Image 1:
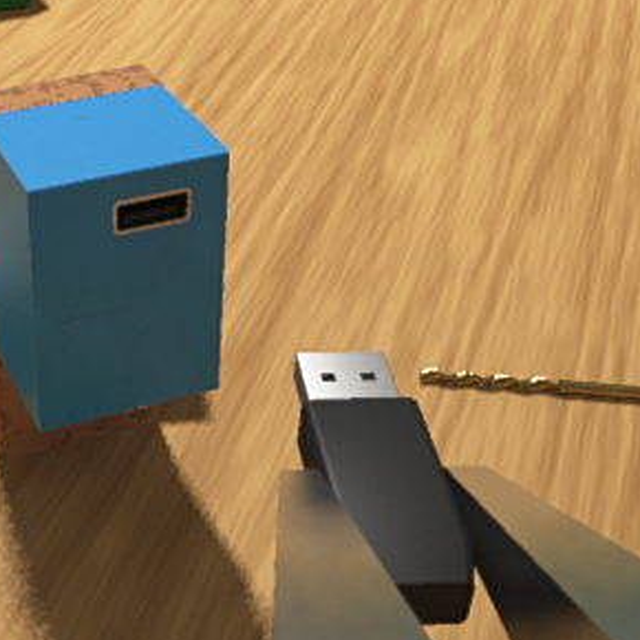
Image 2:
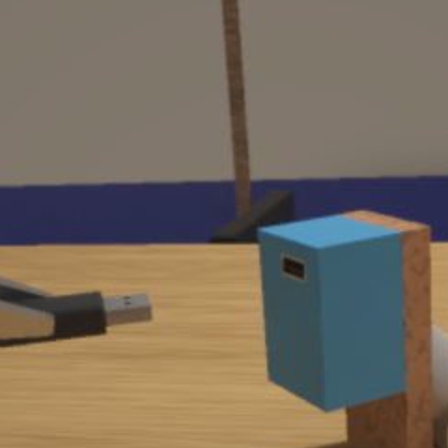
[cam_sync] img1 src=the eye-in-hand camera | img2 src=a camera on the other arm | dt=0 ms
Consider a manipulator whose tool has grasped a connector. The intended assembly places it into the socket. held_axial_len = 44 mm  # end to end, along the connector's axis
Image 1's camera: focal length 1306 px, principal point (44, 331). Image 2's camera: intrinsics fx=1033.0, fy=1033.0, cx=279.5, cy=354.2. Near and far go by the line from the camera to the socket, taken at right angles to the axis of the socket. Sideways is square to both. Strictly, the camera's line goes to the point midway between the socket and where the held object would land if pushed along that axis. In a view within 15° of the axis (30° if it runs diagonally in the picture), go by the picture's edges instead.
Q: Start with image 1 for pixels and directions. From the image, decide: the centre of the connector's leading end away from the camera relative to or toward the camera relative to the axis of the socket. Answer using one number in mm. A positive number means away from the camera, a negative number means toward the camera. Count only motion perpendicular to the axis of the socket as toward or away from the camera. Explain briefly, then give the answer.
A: Image 1: tip at (338, 364), socket at (152, 211)
Image 2: tip at (150, 306), socket at (293, 267)
Let g be the gap along the axis, d the offset away from image 1's camera, and s the offset to the right in image 1
s ≈ 6.0 mm
In image 1 it looks 32.5 mm out along the axis: 0.6 g + 0.8 d - 0.02 s = 32.5
In image 2 it looks 38.6 mm out along the axis: 0.88 g - 0.16 d - 0.45 s = 38.6
Solving: g = 47.8 mm, d = 4.9 mm
Final answer: 4.9

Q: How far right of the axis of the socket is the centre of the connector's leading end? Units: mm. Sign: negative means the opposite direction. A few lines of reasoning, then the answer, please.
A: Tip at (338, 364), socket at (152, 211)
Gap along the axis ≈ 47.9 mm
Pushed straight in, it lands at (195, 205)
Its miss has a component of 36.9 px right
Scale that way ≈ 6.11 px/mm
Offset = 36.9 / 6.11 = 6.0 mm
Final answer: 6.0
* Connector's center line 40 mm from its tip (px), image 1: (407, 580)
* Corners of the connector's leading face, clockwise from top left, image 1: (295, 352), (383, 350), (379, 376), (292, 378)
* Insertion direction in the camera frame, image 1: [-0.32, -0.53, 0.79]
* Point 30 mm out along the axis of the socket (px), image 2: (199, 286)
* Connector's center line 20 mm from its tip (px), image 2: (73, 316)
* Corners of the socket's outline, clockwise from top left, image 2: (282, 255), (304, 263), (304, 280), (283, 272)
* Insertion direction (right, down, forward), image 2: [0.87, -0.21, 0.45]
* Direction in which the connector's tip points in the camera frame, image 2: [0.98, -0.13, 0.17]
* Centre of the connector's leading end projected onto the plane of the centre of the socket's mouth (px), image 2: (307, 274)
